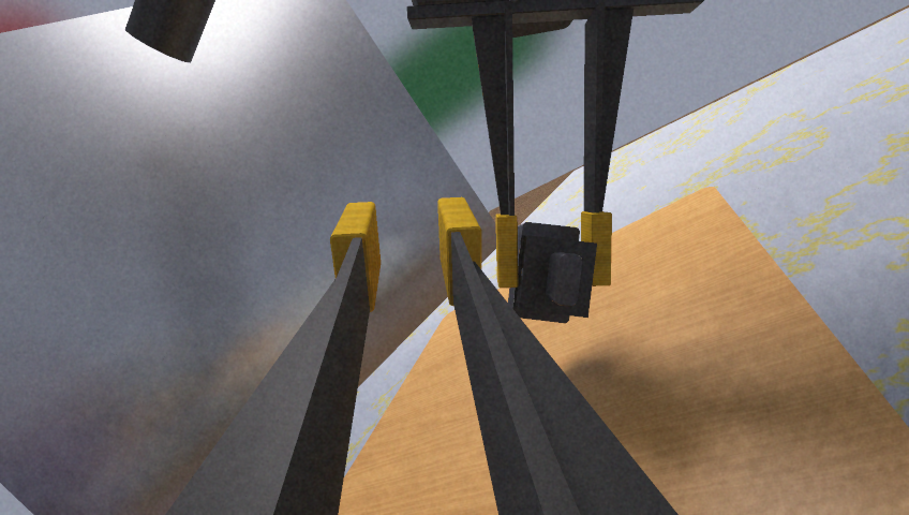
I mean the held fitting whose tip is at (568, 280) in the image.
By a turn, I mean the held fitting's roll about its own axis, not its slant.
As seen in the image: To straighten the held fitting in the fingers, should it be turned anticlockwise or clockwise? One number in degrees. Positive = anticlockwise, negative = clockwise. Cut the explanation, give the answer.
8

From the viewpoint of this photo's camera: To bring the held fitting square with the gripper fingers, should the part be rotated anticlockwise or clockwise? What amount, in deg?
8 degrees anticlockwise

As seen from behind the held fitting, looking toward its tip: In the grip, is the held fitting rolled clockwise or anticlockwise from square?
Anticlockwise
